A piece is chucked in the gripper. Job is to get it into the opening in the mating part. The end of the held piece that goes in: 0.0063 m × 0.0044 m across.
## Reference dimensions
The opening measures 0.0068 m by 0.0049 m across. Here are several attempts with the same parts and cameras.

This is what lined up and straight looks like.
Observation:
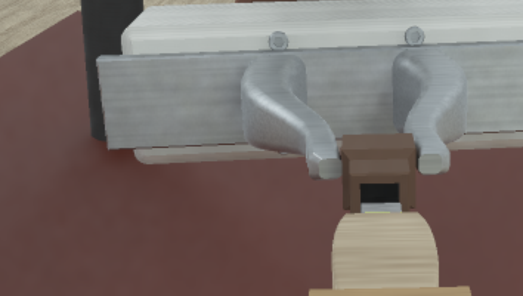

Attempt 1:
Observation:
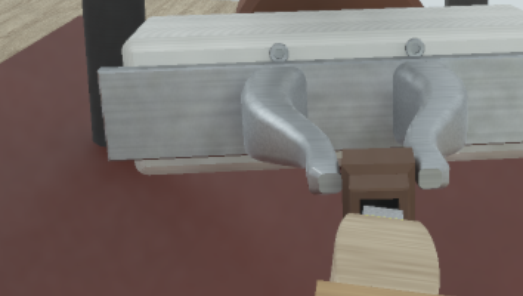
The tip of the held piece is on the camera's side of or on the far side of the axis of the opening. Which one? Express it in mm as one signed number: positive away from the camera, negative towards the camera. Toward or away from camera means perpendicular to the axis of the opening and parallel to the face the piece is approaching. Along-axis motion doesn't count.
-2
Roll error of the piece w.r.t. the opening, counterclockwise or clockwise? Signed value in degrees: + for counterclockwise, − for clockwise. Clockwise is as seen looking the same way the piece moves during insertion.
-8.5
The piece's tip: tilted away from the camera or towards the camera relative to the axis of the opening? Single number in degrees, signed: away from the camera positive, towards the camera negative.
0.6
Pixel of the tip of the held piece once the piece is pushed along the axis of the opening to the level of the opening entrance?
(380, 202)
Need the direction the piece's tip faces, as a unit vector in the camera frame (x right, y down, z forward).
[0.01, -0.38, 0.93]

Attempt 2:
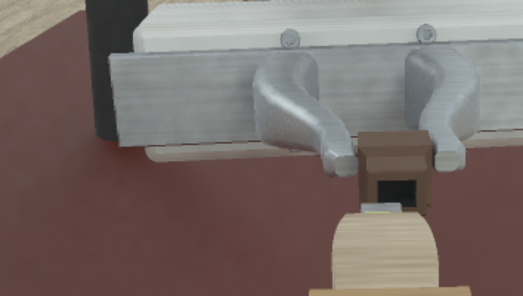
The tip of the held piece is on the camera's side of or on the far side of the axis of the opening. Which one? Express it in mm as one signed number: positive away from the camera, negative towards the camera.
0
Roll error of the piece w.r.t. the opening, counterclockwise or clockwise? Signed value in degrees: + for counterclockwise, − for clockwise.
0.0
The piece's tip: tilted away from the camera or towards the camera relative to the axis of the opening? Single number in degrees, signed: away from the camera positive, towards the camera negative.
0.0
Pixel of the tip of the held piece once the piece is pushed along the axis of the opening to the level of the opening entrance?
(379, 197)
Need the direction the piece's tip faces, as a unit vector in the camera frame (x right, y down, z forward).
[0.00, -0.39, 0.92]
